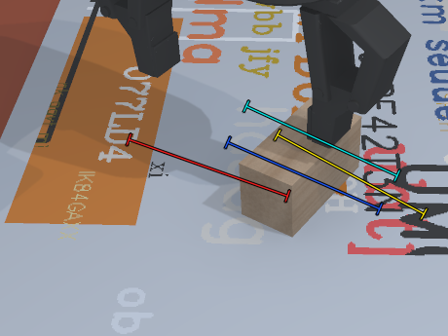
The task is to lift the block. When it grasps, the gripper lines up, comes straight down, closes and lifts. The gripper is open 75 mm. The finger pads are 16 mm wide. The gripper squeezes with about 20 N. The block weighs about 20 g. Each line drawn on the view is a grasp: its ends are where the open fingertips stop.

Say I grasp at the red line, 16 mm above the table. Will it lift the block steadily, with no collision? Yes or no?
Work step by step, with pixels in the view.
Open fingertips: (128, 139) and (287, 195)
Way in: a finger hits the block at (282, 182).
Answer: No
